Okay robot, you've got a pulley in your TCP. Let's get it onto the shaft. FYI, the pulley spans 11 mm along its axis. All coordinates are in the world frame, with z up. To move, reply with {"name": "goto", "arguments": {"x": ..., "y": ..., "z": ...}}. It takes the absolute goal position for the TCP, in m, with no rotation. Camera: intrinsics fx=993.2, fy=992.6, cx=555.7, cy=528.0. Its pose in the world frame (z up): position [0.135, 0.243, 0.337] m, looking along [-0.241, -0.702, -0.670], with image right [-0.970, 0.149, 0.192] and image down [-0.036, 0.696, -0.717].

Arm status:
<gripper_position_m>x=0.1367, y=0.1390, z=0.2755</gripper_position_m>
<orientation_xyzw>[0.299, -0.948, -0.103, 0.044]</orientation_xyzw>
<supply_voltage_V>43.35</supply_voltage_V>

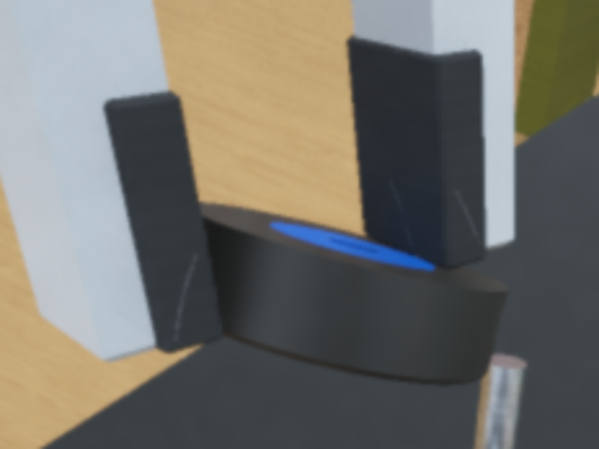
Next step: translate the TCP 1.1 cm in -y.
{"name": "goto", "arguments": {"x": 0.1367, "y": 0.1280, "z": 0.2755}}
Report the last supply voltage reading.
43.35 V
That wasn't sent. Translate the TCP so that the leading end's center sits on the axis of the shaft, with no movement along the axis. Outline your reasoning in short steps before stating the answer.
Now at x=0.1367, y=0.1390, z=0.2755
Move by x=-0.0225, y=-0.0090, z=-0.0026
x: 0.1367 - 0.0225 = 0.1142
y: 0.1390 - 0.0090 = 0.1300
z: 0.2755 - 0.0026 = 0.2729
So: {"name": "goto", "arguments": {"x": 0.1142, "y": 0.1300, "z": 0.2729}}
